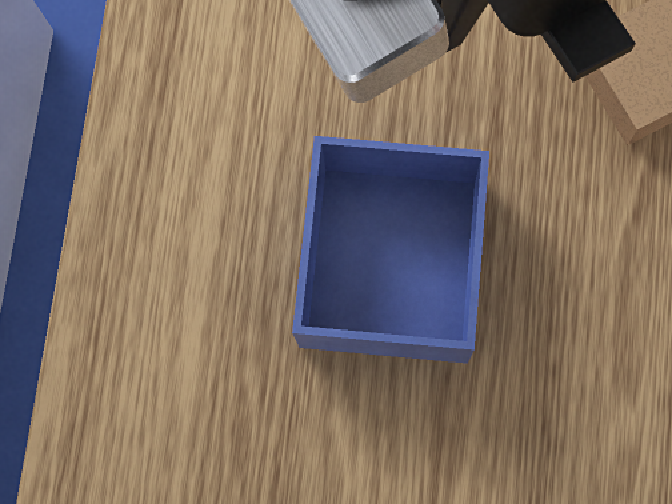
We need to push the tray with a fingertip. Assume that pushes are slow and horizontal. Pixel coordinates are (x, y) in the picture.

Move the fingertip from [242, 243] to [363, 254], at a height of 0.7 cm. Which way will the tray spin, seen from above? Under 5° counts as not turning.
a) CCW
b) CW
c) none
c
